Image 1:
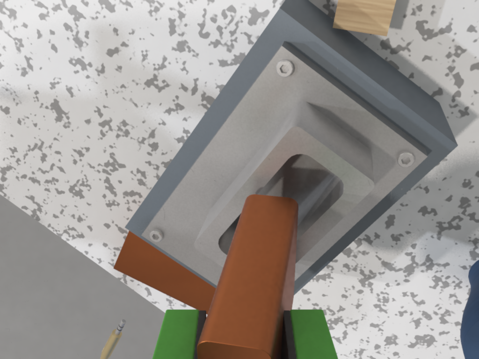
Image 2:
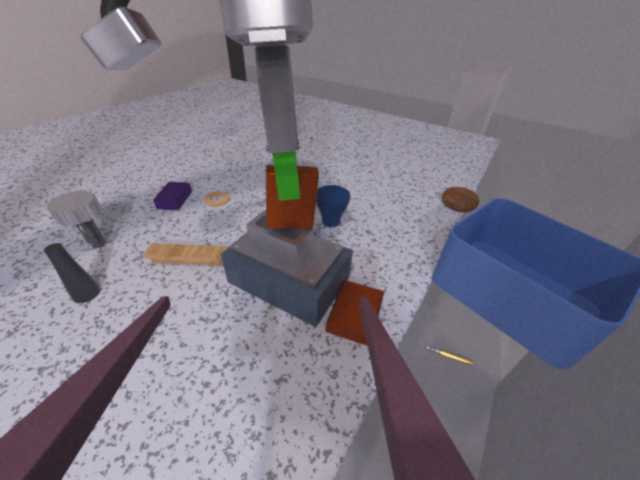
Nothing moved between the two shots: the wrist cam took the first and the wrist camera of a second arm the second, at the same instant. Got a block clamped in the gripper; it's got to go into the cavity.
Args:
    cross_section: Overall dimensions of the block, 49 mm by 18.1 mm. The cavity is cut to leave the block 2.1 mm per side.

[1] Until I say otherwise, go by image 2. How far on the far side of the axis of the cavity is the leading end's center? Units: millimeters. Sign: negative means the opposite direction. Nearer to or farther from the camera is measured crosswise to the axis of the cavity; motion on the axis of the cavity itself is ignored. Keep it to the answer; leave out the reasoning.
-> -1.6

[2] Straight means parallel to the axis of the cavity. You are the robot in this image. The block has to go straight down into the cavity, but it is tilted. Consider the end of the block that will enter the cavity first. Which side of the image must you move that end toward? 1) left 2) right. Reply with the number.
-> 2

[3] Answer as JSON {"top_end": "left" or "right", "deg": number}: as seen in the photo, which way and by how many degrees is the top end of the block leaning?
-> {"top_end": "right", "deg": 4}

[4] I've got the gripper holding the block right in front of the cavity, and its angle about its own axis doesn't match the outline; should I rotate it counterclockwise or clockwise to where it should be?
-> Rotate it 35° clockwise.

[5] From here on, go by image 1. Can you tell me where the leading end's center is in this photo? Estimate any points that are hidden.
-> [270, 251]

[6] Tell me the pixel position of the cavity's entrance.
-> [277, 217]

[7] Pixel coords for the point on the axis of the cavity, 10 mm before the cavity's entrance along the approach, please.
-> [273, 233]

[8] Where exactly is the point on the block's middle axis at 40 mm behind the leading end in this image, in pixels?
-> [251, 339]

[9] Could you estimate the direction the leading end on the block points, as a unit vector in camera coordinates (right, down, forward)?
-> [0.20, -0.53, 0.82]

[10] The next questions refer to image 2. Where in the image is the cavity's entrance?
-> [279, 226]

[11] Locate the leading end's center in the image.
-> [290, 223]

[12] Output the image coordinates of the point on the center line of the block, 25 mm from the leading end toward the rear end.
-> [290, 203]

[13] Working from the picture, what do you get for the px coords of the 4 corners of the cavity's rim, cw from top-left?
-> [253, 223], [265, 213], [306, 229], [294, 240]

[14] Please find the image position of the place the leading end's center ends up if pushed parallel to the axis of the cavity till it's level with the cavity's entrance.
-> [290, 226]

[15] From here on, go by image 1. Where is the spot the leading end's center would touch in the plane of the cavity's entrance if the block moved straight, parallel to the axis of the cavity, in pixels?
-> [272, 243]

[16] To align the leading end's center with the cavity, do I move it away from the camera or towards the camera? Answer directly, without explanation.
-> towards

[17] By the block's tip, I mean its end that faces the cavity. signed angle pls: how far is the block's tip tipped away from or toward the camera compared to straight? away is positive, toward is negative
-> -4°

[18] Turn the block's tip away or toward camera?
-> away
